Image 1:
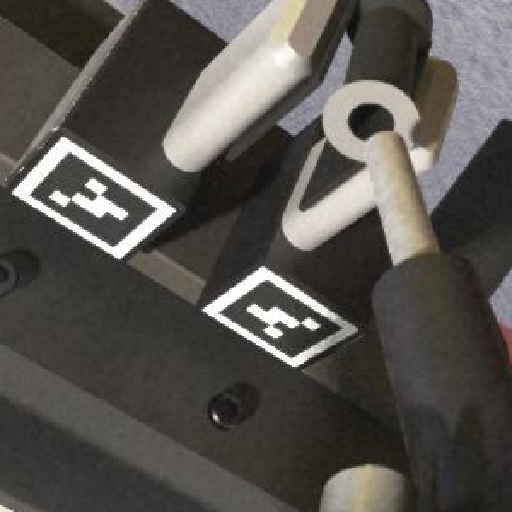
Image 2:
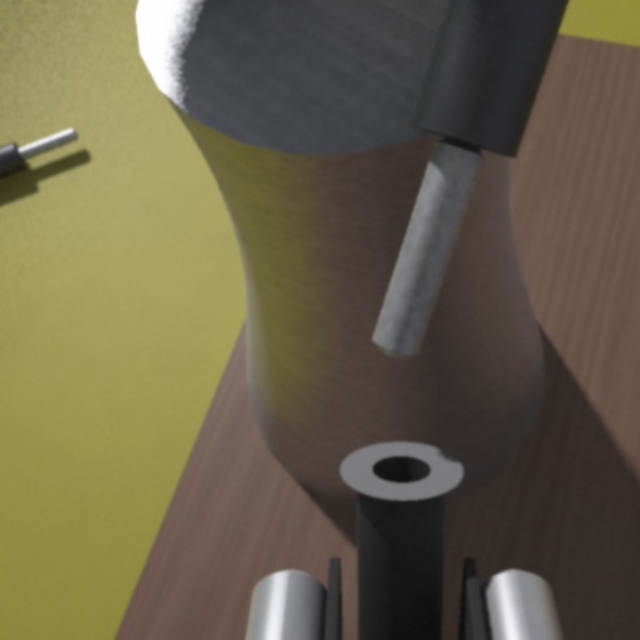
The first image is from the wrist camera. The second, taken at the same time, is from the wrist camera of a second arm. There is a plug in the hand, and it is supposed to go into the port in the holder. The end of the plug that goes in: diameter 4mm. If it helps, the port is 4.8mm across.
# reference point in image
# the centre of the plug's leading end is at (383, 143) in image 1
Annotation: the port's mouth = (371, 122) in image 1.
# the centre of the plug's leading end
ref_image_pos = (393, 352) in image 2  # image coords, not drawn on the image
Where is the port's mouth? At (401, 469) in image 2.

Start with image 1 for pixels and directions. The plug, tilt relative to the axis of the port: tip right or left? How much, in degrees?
left, 17°

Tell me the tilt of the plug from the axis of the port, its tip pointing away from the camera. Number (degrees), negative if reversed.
-5

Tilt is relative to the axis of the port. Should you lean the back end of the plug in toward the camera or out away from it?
toward

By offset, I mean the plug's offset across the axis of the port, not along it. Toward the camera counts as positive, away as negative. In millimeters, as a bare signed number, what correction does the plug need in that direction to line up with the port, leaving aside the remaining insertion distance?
-4

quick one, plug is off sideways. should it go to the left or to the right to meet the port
to the left

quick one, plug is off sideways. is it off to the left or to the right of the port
to the right
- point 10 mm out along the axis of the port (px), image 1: (360, 180)
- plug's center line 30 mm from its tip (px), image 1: (462, 416)
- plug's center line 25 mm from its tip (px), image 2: (490, 54)
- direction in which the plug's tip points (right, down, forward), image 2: [-0.30, 0.94, 0.17]
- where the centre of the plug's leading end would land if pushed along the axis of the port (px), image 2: (392, 448)
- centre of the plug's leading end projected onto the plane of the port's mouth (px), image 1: (391, 95)
